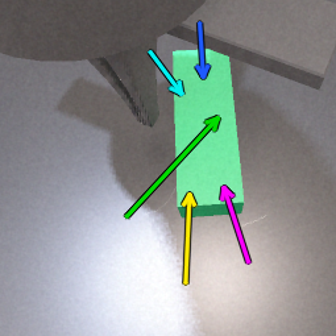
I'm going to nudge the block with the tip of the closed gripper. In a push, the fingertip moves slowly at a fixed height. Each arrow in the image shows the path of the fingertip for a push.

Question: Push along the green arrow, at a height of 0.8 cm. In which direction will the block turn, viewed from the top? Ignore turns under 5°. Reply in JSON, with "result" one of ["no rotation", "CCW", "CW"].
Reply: {"result": "CCW"}
